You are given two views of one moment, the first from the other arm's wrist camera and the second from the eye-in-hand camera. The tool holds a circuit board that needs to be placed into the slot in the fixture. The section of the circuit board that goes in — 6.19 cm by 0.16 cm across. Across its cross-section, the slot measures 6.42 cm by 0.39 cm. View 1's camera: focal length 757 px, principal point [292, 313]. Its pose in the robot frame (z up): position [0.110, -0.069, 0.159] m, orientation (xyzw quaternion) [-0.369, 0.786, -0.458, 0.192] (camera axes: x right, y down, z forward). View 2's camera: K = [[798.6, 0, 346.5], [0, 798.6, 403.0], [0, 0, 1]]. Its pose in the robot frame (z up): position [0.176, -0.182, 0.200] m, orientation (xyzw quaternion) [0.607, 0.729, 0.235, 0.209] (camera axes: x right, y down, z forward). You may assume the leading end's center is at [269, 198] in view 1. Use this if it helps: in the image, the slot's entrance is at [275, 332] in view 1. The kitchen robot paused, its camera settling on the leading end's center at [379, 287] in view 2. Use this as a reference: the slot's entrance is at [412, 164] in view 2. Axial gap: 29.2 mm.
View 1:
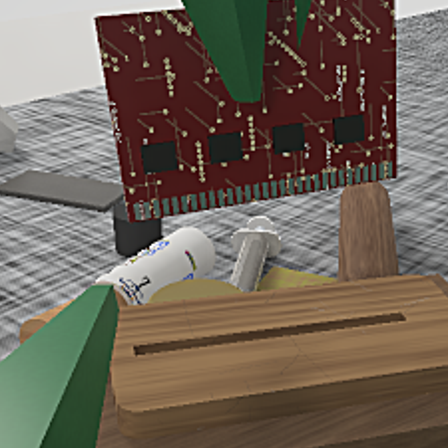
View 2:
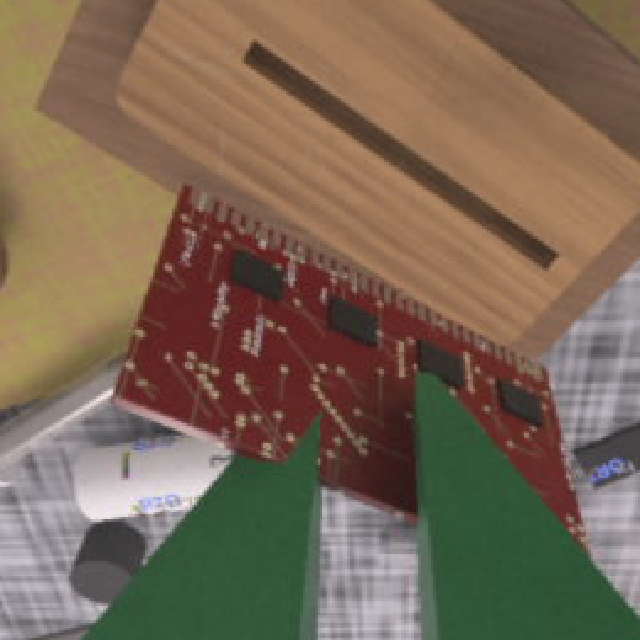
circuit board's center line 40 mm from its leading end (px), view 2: [381, 503]
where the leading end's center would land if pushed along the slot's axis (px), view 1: [266, 312]
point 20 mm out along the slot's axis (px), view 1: [277, 254]
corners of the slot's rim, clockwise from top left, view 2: [253, 39], [560, 254], [545, 270], [241, 61]
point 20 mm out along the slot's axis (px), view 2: [418, 212]
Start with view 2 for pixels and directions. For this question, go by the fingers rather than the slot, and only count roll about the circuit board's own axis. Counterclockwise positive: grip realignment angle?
+32°
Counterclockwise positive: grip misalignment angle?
-32°
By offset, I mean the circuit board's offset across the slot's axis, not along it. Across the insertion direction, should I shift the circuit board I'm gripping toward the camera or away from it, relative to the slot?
I should shift it toward the camera.
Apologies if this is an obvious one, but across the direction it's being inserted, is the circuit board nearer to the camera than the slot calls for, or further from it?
further
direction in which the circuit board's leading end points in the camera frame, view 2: [0.02, -0.70, 0.71]
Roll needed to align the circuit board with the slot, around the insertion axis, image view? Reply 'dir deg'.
cw 3
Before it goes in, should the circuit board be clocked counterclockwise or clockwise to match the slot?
clockwise
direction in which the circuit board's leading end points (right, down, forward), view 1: [0.07, 0.90, 0.43]
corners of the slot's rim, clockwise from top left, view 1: [133, 346], [400, 312], [407, 320], [135, 355]
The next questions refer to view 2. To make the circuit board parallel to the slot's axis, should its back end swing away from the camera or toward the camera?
toward
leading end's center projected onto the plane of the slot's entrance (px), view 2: [377, 207]
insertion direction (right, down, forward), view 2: [0.02, -0.60, 0.80]
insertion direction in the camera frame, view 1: [-0.04, 0.86, 0.51]
